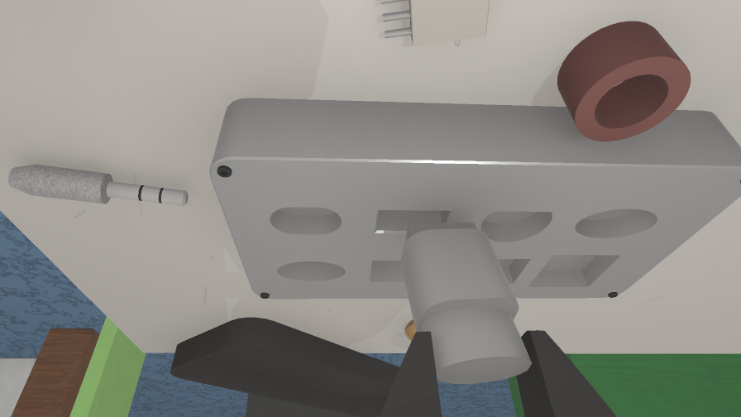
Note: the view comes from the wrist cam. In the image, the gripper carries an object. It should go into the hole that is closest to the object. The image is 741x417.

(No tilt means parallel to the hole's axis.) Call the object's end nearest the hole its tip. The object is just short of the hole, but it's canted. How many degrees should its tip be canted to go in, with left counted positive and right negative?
-7°

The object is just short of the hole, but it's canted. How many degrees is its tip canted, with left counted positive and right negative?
+7°

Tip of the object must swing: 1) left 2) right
2

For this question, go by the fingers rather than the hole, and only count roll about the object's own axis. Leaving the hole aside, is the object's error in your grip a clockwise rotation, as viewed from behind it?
Yes

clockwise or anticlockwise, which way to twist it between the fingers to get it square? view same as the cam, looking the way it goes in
anticlockwise

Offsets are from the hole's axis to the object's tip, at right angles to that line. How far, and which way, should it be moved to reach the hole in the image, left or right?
8 mm left

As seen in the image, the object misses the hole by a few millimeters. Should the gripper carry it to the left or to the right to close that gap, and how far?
To the left, 8 mm

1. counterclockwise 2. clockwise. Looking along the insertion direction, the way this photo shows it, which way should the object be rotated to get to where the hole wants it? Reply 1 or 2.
1

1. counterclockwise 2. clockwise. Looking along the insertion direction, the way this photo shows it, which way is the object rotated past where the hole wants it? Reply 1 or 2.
2

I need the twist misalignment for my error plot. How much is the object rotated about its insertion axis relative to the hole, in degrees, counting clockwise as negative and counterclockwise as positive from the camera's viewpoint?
-2°

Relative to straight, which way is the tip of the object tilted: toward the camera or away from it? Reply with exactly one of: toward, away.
away

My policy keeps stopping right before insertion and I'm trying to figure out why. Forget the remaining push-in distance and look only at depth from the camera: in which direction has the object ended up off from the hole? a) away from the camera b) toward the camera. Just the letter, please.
a

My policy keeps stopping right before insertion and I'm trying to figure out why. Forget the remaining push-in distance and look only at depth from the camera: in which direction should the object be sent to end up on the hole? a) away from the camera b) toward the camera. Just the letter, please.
b

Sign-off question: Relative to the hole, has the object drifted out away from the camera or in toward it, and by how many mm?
Out away from the camera, 3 mm
